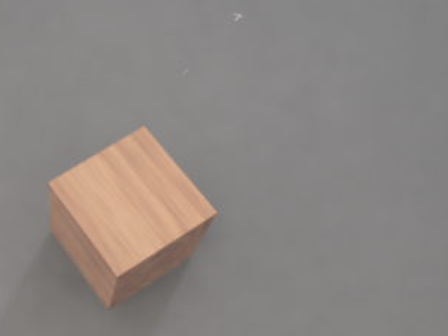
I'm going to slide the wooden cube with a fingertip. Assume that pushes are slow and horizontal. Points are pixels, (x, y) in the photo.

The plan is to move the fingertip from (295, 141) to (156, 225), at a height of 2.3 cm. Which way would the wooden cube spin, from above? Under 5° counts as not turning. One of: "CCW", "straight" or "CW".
CW
